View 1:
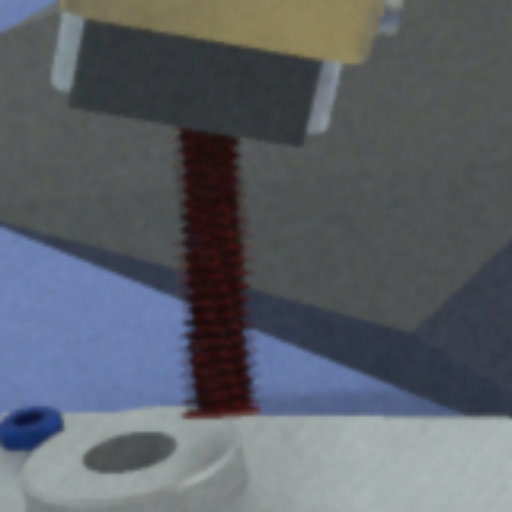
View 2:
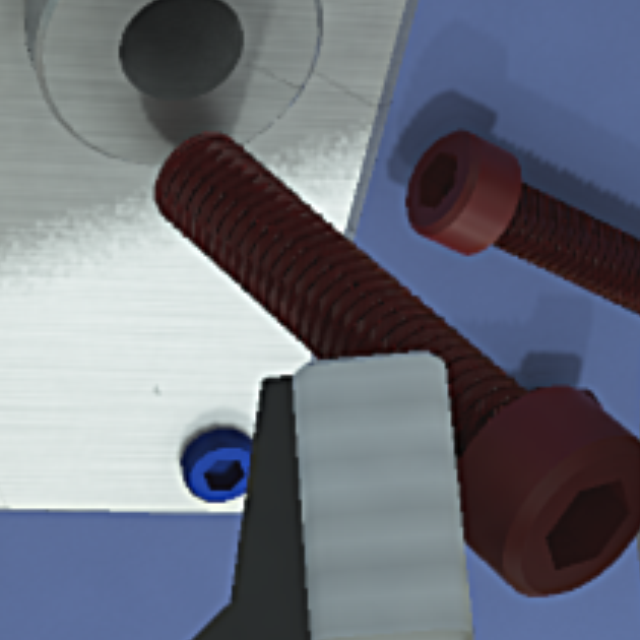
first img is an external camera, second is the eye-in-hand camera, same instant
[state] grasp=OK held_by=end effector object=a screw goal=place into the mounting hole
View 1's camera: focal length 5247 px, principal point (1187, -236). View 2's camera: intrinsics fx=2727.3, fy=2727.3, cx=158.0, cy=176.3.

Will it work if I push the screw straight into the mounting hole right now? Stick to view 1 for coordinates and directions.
No. Tilt the screw's rear end 7 degrees to the left and 20 degrees toward the viewer, pivoting on its leading end. Shift the screw 7 mm to the left and 2 mm away from the viewer. Then slide it straight in.
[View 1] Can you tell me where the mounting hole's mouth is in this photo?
(129, 452)
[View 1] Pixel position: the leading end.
(221, 416)
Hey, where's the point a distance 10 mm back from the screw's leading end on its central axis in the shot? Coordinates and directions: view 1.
(215, 279)
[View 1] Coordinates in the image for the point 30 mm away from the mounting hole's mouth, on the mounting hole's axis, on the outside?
(60, 75)
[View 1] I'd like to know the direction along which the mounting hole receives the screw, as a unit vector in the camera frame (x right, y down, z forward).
[0.10, 0.94, 0.31]
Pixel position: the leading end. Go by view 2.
(195, 175)
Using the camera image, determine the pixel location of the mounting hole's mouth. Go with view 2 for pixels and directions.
(181, 46)
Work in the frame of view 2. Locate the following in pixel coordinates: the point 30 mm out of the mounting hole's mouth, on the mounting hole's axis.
(314, 382)
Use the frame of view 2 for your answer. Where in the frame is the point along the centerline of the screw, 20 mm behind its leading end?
(412, 368)
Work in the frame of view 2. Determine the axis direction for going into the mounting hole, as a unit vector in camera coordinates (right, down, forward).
[-0.20, -0.55, 0.81]
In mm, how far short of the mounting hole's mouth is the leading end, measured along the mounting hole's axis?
2 mm
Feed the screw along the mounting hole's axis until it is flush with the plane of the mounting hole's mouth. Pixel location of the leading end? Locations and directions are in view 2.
(187, 154)
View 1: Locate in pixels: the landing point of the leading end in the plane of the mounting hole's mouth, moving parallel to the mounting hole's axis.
(226, 443)
